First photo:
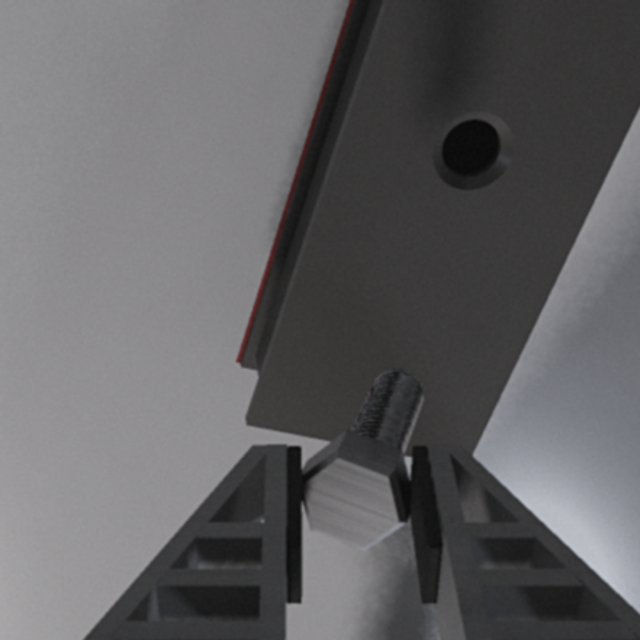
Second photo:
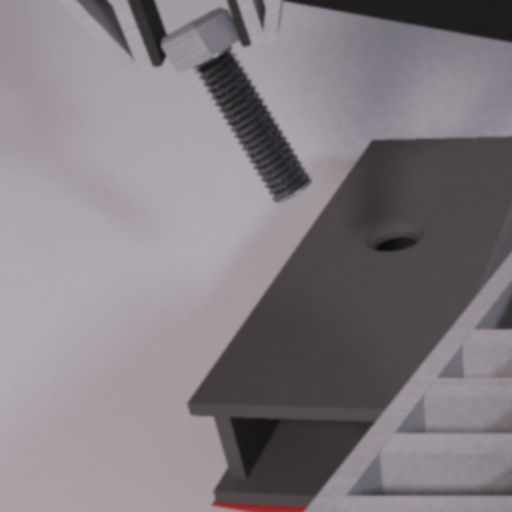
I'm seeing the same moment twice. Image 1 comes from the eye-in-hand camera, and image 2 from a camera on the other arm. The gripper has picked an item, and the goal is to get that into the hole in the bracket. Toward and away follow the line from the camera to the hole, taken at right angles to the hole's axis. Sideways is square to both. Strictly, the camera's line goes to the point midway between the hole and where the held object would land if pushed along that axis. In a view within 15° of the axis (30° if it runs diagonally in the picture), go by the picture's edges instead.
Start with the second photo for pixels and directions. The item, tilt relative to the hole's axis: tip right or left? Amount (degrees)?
right, 18.9°
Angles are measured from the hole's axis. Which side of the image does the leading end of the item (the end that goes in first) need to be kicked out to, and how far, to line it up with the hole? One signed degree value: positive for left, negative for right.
18.9°
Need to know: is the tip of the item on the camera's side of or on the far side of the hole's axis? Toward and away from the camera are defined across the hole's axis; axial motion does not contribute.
camera's side
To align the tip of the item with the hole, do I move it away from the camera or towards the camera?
away
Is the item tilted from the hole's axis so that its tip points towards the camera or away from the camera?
towards
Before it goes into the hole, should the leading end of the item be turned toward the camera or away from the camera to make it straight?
away
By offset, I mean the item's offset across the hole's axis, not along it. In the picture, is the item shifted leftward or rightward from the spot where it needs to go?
It's shifted leftward.
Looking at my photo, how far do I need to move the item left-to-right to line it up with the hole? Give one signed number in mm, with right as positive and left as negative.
+17.2 mm
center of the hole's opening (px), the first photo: (473, 151)
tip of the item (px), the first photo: (398, 392)
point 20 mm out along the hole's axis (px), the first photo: (505, 204)
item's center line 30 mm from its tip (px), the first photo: (356, 489)
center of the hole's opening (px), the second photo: (394, 236)
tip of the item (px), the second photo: (293, 191)
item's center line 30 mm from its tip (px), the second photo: (203, 42)
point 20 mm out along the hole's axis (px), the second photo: (379, 149)
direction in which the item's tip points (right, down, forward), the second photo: [0.46, 0.84, 0.31]
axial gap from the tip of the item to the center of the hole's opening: 0.0257 m
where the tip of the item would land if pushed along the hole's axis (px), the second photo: (320, 313)
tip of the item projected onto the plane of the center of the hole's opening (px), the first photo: (372, 307)
